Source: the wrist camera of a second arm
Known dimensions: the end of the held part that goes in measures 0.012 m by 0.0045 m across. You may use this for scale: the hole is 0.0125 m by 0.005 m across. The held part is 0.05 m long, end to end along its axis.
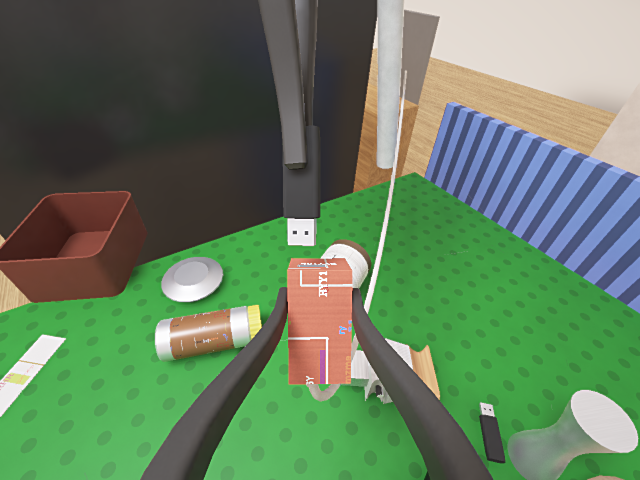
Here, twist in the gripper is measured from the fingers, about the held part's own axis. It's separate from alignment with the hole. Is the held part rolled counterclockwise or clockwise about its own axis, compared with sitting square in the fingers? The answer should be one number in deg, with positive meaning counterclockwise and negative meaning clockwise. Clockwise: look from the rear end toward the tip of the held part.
0
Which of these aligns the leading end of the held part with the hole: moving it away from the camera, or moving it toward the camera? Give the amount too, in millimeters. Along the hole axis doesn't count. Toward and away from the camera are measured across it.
Can't tell exactly from this view: probably between 0.0 mm and 10.0 mm away. I'd look again from closer, or from another side.
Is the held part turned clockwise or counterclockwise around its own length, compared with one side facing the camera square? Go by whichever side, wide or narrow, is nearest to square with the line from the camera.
clockwise
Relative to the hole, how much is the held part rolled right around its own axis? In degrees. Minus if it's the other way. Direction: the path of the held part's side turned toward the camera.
-14
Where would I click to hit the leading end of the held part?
(302, 245)
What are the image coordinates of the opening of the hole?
(312, 265)
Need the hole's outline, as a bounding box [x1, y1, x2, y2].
[298, 264, 325, 266]
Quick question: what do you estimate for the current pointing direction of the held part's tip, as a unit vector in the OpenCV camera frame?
[0.00, 0.99, 0.13]
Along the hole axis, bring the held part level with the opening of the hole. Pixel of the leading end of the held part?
(302, 268)
